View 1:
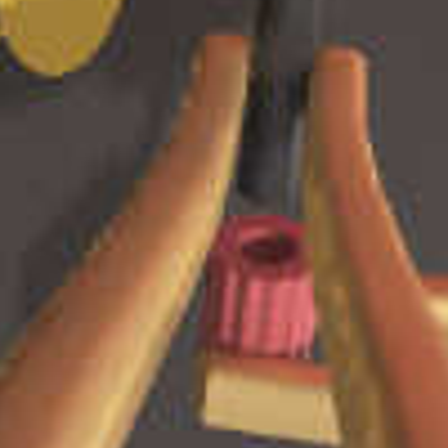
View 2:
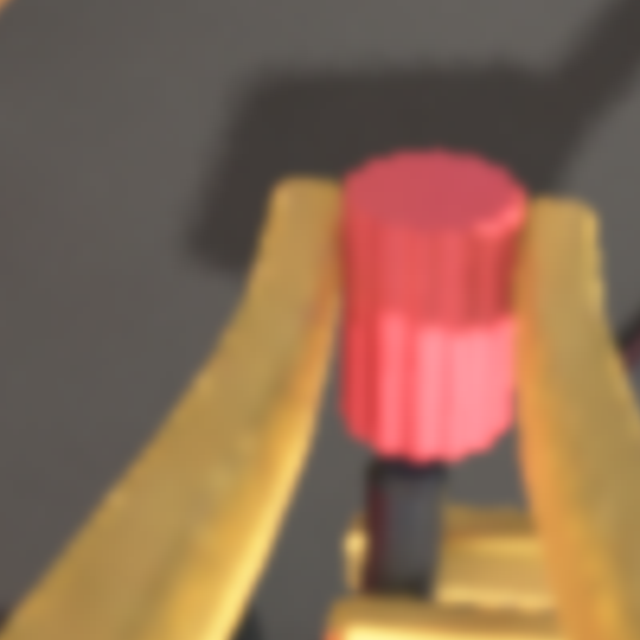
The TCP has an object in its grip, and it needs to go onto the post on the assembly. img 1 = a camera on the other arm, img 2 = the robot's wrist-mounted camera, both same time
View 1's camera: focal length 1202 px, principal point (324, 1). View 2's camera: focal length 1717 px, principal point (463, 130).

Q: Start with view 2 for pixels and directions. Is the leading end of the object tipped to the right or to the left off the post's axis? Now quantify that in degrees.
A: right, 2°

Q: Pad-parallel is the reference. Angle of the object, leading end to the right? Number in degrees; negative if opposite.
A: 2

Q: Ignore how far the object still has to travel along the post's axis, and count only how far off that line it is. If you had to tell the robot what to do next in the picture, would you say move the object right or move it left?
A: I'd say move it left.

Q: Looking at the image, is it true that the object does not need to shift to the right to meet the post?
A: Yes

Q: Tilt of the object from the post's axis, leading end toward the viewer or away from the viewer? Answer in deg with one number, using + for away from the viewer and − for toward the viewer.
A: 0

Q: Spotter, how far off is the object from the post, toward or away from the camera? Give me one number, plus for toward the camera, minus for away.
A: +1.1 mm

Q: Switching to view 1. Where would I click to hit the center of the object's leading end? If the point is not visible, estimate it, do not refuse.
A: (267, 246)

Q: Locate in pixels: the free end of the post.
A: (264, 195)

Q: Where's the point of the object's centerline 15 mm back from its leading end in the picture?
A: (255, 341)

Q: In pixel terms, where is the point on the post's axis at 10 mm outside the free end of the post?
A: (256, 263)

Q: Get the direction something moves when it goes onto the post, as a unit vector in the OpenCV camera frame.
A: [0.12, -0.92, -0.37]

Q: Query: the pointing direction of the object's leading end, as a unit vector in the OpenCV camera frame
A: [0.12, -0.90, -0.41]

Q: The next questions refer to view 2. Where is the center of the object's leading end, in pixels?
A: (425, 408)

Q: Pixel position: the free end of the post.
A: (408, 462)

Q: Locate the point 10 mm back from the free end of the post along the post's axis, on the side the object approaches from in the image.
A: (416, 367)

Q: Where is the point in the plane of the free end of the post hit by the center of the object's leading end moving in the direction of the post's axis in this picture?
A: (420, 470)

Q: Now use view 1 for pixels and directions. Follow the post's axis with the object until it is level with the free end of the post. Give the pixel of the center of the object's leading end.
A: (273, 201)

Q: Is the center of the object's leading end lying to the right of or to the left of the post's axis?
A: right

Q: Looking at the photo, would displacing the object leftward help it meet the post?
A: Yes
